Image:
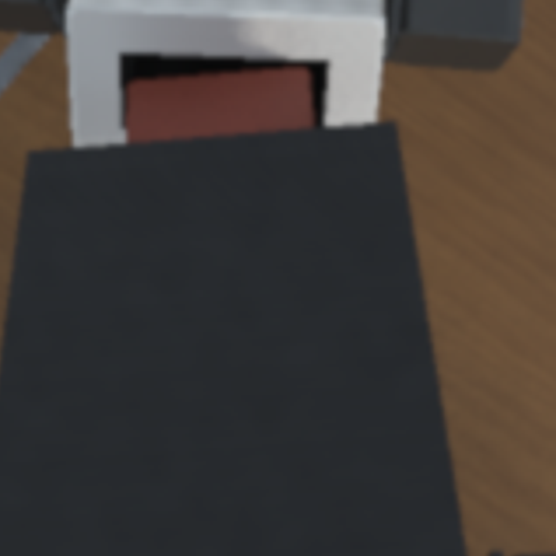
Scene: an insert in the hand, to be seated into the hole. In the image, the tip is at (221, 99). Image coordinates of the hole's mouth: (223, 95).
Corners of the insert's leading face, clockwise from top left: (133, 81), (303, 67), (307, 117), (141, 130)
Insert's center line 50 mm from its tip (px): (230, 522)
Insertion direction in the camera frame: [0.05, -0.62, 0.78]
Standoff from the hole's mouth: 0.7 mm
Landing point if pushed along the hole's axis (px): (221, 95)
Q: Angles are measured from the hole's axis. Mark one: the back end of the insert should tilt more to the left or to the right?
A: left
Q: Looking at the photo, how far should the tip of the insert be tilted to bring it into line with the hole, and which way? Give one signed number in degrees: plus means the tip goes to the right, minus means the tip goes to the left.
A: 3°
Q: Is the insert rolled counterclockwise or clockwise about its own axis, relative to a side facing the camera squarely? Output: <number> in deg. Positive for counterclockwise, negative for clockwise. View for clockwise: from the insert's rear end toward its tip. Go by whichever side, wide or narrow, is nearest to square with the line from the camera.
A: 4
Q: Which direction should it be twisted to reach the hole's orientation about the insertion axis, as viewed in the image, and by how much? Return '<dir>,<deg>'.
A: clockwise,6
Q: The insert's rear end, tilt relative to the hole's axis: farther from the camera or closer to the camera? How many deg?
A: Farther, 1 deg
